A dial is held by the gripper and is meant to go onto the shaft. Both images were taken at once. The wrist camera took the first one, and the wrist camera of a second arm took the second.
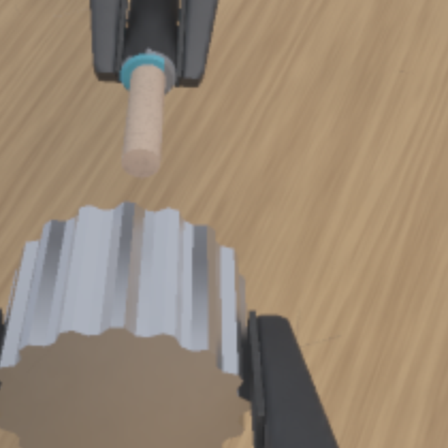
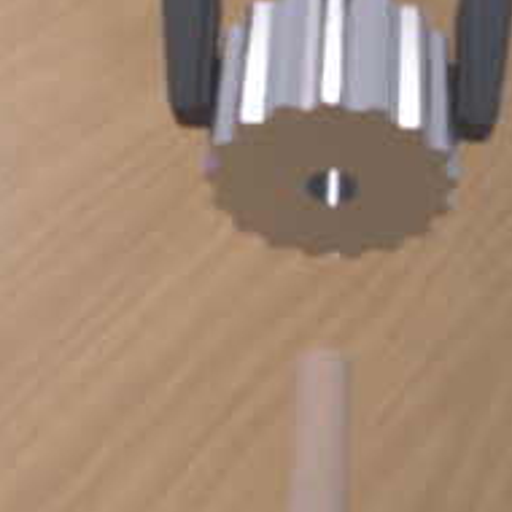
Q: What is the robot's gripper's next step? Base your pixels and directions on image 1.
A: It's lined up and straight, so guide it straight on.
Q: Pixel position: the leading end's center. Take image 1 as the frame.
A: x=130, y=283
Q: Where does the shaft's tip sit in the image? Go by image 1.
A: x=140, y=163
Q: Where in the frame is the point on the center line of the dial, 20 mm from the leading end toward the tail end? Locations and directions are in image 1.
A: x=119, y=408
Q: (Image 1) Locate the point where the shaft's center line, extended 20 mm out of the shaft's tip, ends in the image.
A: x=133, y=253
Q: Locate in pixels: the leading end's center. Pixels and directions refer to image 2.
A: x=331, y=187
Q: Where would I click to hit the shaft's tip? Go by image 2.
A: x=323, y=361
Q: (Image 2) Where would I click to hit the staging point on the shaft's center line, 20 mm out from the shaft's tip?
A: x=330, y=223
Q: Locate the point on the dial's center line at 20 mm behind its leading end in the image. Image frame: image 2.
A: x=336, y=73
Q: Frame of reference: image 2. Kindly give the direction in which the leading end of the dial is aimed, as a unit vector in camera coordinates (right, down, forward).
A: [0.00, 0.84, -0.54]
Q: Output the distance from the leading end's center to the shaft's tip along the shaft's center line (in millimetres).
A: 25.8 mm
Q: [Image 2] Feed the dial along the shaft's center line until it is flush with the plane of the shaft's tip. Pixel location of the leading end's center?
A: x=323, y=361
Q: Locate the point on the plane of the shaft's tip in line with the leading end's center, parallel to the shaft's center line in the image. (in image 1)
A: x=140, y=163
